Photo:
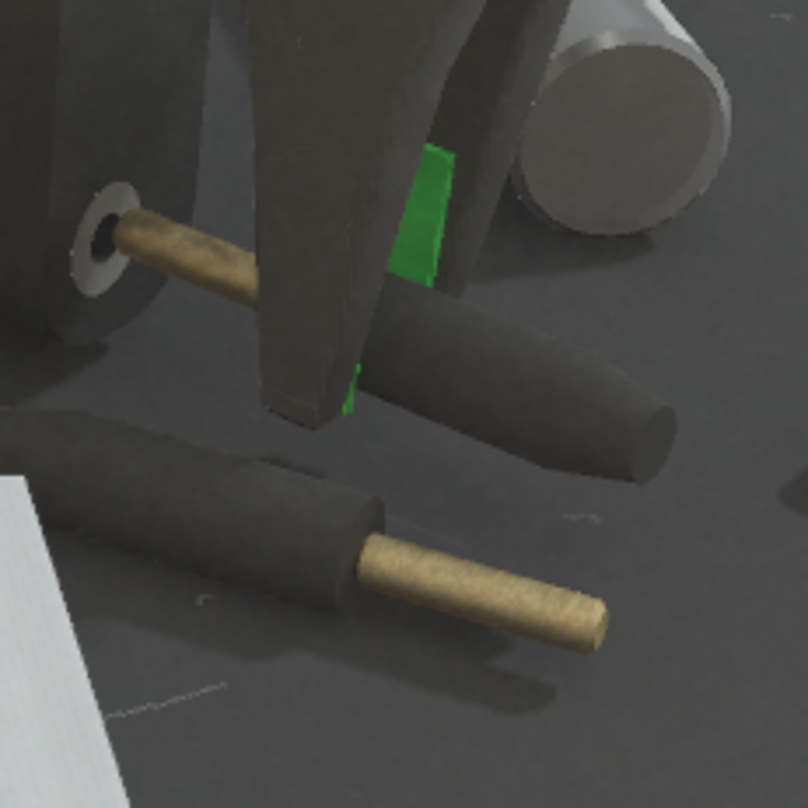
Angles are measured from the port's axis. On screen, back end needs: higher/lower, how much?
Higher, 2°
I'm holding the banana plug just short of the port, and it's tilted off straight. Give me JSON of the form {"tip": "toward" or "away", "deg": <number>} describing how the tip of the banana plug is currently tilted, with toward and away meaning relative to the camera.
{"tip": "away", "deg": 5}
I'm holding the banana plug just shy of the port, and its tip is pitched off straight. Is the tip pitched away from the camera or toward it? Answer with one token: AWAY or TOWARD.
AWAY
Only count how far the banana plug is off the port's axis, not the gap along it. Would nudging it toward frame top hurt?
Yes
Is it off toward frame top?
Yes
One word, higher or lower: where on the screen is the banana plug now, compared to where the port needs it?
higher
